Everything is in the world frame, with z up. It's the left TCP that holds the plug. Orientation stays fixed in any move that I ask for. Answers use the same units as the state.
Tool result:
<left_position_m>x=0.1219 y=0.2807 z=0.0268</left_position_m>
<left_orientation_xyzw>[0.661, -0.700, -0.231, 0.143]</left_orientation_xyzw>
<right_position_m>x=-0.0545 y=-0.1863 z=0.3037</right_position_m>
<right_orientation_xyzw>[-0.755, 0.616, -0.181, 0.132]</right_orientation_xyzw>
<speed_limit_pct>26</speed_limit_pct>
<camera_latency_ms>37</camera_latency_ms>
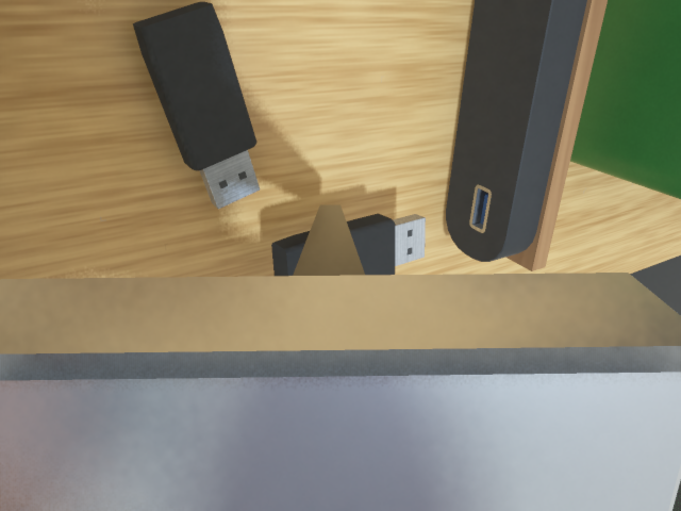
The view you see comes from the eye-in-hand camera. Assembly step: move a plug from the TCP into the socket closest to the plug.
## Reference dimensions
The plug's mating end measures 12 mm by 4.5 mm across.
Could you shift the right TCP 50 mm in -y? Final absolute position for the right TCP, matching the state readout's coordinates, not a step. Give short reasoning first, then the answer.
Now at x=-0.0545 y=-0.1863 z=0.3037
Move by x=0.0000 y=-0.0500 z=0.0000
x: -0.0545 + 0.0000 = -0.0545
y: -0.1863 - 0.0500 = -0.2363
z: 0.3037 + 0.0000 = 0.3037
So: x=-0.0545 y=-0.2363 z=0.3037
